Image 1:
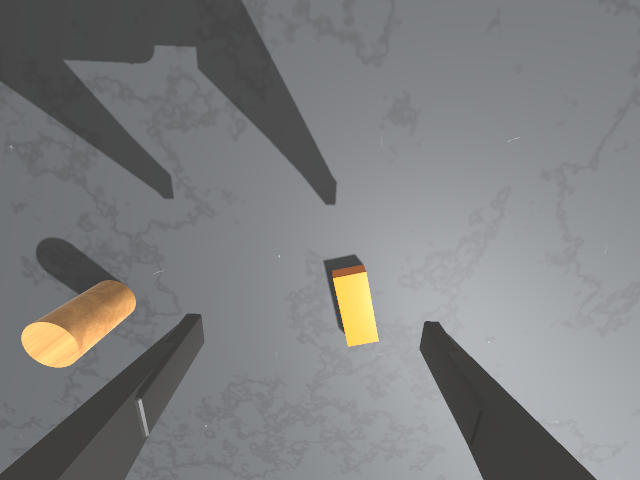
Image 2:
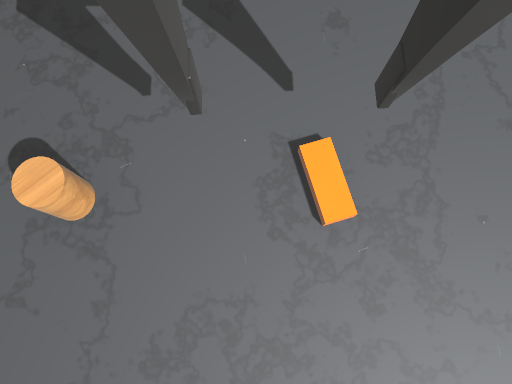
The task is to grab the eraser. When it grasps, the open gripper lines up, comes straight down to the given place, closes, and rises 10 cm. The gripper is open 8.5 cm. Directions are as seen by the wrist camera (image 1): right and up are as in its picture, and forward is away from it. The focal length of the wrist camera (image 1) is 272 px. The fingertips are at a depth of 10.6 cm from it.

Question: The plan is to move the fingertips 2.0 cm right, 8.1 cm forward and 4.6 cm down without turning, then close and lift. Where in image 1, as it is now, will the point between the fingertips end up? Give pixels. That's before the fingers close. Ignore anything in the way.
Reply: (345, 359)

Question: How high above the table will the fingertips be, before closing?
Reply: 0.7 cm

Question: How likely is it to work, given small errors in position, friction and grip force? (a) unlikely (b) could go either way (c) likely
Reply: a

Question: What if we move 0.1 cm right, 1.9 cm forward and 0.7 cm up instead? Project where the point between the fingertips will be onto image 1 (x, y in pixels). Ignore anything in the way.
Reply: (315, 301)

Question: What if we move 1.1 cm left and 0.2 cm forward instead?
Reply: (284, 330)

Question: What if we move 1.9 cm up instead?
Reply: (313, 282)

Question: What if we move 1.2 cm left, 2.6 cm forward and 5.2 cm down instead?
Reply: (288, 419)

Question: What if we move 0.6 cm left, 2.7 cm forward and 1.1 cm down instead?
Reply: (303, 335)

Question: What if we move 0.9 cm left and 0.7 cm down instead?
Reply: (288, 350)
